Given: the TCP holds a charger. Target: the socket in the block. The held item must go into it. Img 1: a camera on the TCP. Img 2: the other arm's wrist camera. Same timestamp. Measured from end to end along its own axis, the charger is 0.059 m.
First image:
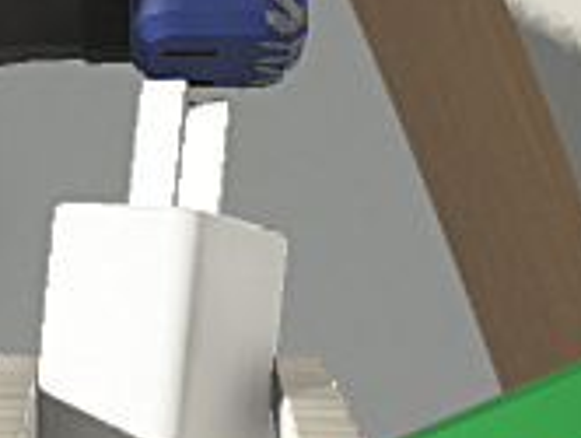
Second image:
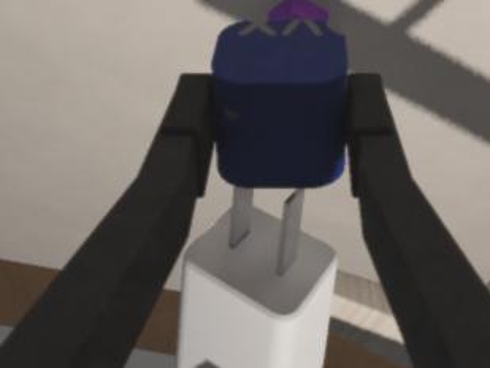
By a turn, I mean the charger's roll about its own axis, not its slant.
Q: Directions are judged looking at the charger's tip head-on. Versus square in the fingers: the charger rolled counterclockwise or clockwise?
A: Clockwise
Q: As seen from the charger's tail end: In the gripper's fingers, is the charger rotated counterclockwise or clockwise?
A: Counterclockwise
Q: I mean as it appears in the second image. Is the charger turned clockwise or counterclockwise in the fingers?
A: Clockwise
